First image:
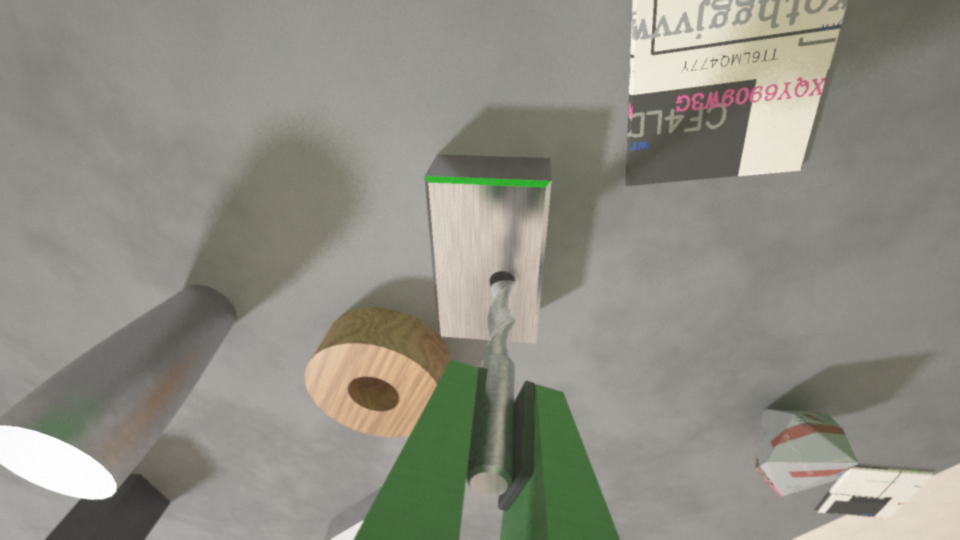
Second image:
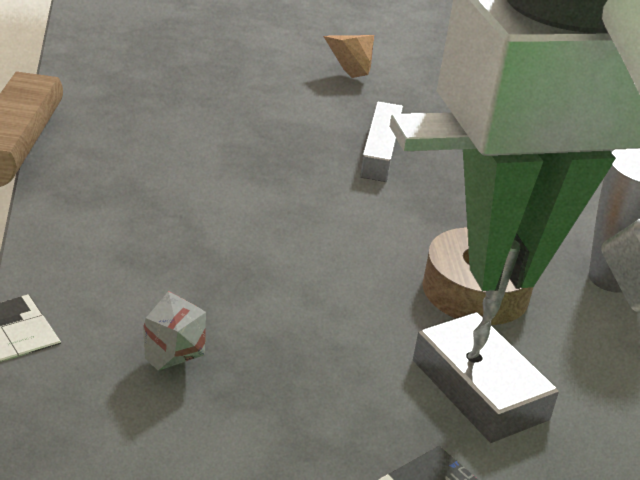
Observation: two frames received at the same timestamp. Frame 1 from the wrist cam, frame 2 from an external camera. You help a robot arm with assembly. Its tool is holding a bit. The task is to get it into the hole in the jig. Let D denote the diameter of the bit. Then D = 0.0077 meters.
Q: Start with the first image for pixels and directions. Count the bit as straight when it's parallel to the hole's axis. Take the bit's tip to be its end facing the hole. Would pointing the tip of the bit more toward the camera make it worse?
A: No
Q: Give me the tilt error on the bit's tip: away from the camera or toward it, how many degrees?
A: Away from the camera, 7°
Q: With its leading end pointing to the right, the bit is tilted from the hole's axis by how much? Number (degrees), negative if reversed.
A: -1
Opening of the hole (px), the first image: (502, 281)
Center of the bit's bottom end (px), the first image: (504, 285)
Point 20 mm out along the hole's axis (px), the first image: (497, 325)
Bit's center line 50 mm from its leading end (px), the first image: (494, 409)
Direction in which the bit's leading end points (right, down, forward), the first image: [0.09, -0.47, 0.88]
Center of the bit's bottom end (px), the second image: (474, 354)
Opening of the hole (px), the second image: (474, 357)
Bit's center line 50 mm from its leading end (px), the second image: (501, 273)
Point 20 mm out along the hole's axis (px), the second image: (482, 322)
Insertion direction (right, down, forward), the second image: [-0.10, 0.82, 0.57]
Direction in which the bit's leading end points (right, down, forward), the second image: [-0.14, 0.74, 0.66]
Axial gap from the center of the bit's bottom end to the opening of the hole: 2.0 mm
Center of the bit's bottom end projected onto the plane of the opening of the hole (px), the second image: (473, 357)
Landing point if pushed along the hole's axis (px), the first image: (504, 281)
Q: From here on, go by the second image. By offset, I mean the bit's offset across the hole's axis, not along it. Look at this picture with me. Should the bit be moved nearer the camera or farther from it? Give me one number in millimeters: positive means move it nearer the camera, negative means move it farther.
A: -0.6 mm
